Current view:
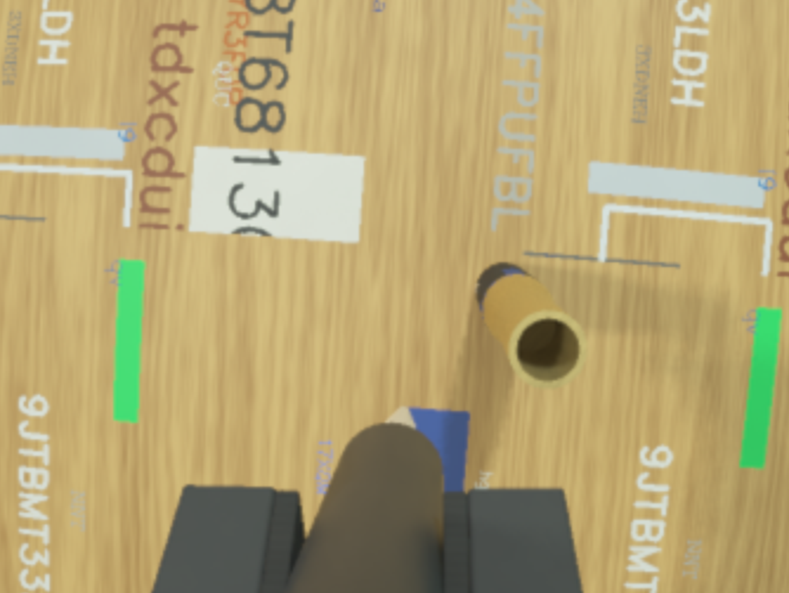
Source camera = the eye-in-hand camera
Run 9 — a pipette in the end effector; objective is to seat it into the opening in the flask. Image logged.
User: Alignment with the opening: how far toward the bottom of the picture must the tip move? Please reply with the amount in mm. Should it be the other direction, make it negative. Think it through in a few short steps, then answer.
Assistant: Tip at [403, 412], opening at [548, 349]
Gap along the axis ≈ 9.9 mm
Pushed straight in, it lands at [405, 402]
Its miss has a component of 52.4 px toward the bottom of the picture
Scale that way ≈ 5.56 px/mm
Offset = 52.4 / 5.56 = 9.4 mm
Answer: -9.4

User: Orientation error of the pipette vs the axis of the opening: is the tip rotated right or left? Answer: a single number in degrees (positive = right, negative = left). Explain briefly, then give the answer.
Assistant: Tip at [403, 412]
50 mm back along its center line: [387, 488]
If it were straight, that would be at [387, 488]
The difference has a component of 0.0 px right
At about 8.1 px/mm, that's 0.0 / 8.1 = 0.0 mm
Its tail end leans asin(0.0 / 50) = 0° that way
Answer: 0

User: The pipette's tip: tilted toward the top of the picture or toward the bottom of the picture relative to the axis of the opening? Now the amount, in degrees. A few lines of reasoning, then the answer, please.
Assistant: Tip at [403, 412]
50 mm back along its center line: [387, 488]
If it were straight, that would be at [387, 488]
The difference has a component of 0.0 px toward the bottom of the picture
At about 7.81 px/mm, that's 0.0 / 7.81 = 0.0 mm
Its tail end leans asin(0.0 / 50) = 0° that way
Answer: 0 deg

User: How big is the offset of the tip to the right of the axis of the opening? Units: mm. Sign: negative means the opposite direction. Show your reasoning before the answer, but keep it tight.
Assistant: Tip at [403, 412], opening at [548, 349]
Gap along the axis ≈ 9.9 mm
Pushed straight in, it lands at [405, 402]
Its miss has a component of 142.9 px left
Scale that way ≈ 5.63 px/mm
Offset = 142.9 / 5.63 = 25.4 mm
Answer: -25.4

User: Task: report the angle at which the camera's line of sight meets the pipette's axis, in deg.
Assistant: 11 deg

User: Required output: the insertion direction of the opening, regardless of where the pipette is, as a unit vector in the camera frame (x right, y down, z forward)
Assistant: [0.00, -0.08, 1.00]

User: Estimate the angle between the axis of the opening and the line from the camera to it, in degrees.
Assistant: 9 deg

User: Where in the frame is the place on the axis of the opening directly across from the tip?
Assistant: [553, 357]

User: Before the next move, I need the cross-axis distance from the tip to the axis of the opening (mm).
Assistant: 27.1 mm
